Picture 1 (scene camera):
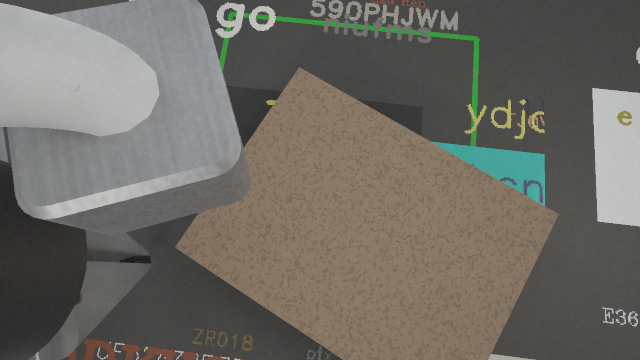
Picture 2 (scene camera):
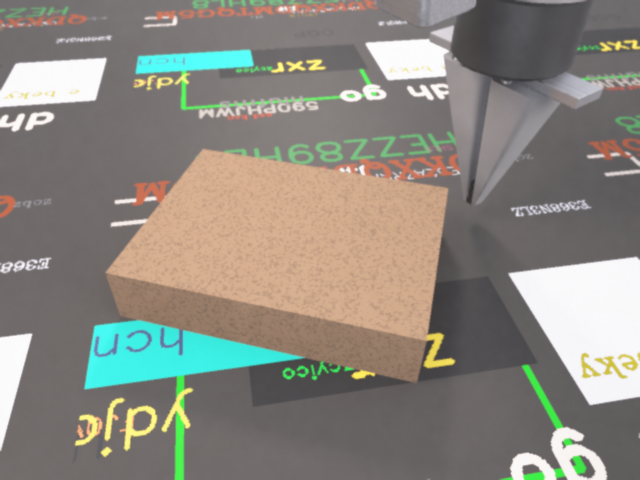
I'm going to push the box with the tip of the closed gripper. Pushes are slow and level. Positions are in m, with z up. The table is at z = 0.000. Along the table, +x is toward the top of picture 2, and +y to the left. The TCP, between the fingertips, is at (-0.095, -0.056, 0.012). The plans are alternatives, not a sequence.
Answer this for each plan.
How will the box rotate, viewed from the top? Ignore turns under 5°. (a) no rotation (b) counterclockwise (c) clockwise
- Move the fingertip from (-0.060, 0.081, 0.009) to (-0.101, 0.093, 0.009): b
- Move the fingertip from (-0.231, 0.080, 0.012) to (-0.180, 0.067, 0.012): a
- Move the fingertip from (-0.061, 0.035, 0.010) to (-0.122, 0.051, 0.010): a
